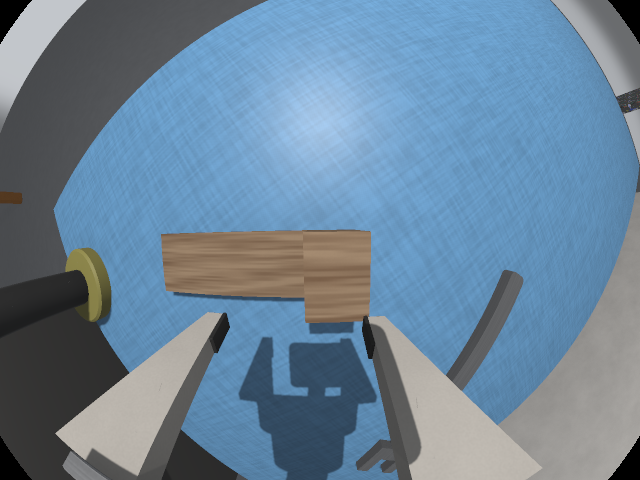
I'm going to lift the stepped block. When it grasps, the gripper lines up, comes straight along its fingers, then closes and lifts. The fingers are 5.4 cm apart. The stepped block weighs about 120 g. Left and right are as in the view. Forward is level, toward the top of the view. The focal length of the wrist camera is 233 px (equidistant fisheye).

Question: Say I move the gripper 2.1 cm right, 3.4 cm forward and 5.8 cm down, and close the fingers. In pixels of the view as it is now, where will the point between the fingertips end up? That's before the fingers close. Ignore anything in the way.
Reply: (337, 232)

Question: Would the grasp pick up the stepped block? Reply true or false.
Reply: true

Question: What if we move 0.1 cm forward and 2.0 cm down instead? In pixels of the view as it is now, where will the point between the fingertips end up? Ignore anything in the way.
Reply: (297, 304)

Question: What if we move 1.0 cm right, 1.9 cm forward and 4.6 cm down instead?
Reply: (318, 259)
